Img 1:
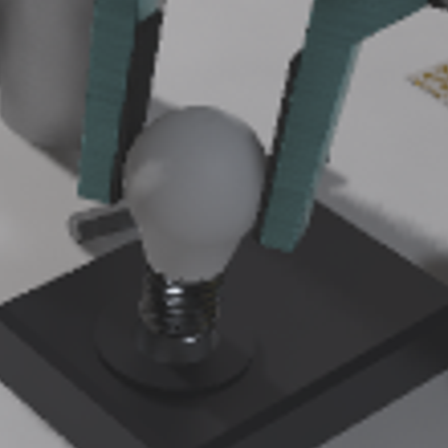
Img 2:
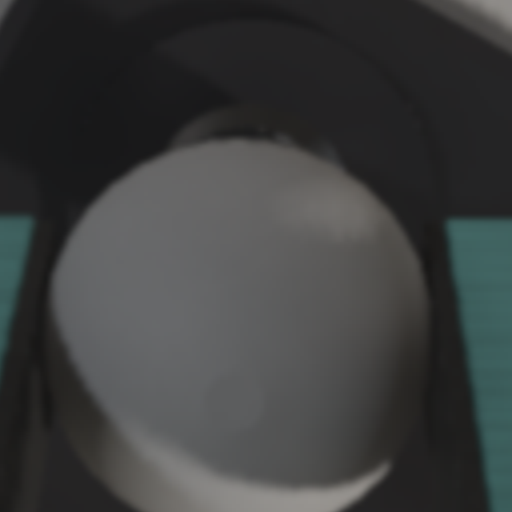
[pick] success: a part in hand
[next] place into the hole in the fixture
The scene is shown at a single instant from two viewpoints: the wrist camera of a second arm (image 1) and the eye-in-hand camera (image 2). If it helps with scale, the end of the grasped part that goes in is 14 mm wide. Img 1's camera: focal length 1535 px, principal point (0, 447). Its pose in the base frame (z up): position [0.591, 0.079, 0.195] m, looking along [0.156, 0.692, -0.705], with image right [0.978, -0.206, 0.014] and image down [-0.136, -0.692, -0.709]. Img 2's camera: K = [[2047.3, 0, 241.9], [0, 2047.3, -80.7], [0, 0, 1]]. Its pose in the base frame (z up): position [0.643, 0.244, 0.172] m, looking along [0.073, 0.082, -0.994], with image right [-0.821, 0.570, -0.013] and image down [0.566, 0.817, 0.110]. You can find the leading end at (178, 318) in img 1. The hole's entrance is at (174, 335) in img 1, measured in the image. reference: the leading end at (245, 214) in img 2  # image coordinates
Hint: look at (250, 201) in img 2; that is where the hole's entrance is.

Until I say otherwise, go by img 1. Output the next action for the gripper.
It's lined up and straight, so push it straight in.
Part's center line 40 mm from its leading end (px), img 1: (203, 122)
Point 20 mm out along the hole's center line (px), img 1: (185, 244)
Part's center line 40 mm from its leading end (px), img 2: (234, 397)
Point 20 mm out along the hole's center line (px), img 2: (247, 274)
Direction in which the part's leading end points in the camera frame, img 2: [0.02, -0.11, 0.99]
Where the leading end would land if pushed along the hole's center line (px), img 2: (245, 201)
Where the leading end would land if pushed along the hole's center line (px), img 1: (176, 336)
